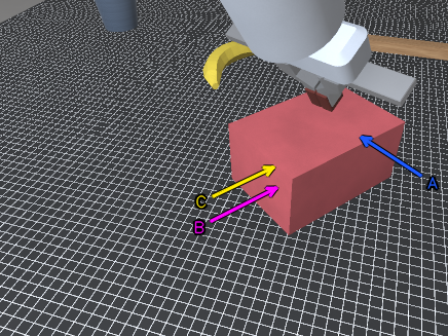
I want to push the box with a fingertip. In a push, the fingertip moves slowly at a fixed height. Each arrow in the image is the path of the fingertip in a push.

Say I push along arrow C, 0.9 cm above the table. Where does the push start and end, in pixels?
From (213, 196) to (273, 167)

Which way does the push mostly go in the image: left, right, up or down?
right

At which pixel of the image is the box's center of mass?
(313, 151)

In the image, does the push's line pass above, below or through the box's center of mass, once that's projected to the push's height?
Above it

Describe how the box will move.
It slides, and turns clockwise by about 10° (seen from above).
